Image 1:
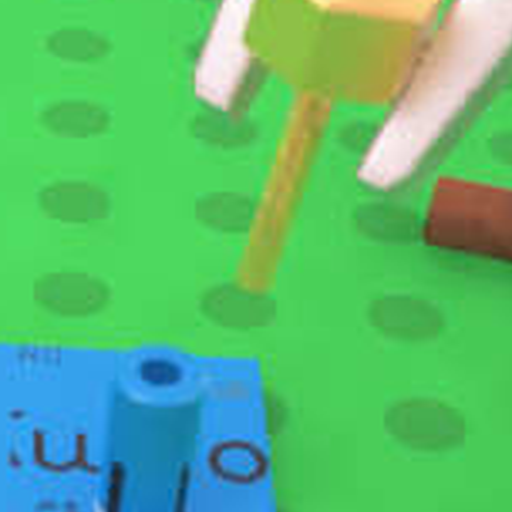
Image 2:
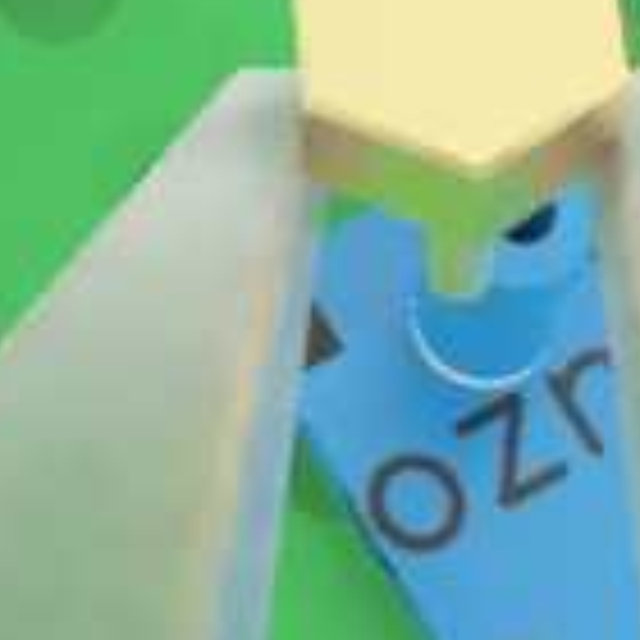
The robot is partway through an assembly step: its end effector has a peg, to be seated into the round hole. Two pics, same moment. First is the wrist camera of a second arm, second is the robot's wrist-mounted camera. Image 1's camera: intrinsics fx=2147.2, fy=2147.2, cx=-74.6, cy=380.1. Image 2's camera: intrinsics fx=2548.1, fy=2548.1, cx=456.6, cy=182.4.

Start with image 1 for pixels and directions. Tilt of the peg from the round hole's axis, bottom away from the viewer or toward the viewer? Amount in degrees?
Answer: 0°

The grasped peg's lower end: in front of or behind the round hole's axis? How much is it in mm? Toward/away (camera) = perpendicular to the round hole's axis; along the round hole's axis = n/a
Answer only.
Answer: behind, 5.7 mm

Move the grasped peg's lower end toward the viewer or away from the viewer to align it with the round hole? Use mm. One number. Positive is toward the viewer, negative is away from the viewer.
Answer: +5.7

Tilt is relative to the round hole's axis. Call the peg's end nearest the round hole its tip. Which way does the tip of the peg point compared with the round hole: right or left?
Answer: Left

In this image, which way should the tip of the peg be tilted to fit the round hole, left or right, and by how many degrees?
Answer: Right, 8 degrees

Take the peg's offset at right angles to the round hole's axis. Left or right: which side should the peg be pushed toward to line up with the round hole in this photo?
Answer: left

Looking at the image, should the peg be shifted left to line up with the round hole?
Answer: Yes
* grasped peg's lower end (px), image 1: (253, 281)
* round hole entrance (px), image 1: (160, 372)
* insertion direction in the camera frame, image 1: [-0.04, 0.78, 0.62]
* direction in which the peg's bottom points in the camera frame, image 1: [-0.17, 0.75, 0.64]
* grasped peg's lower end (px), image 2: (459, 272)
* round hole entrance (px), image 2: (522, 211)
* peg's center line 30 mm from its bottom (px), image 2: (460, 75)
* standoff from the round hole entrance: 9.7 mm
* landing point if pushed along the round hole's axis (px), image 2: (441, 328)
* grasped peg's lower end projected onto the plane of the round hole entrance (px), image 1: (241, 352)

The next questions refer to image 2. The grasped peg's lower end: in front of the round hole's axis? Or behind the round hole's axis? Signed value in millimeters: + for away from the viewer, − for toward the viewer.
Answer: -9.9
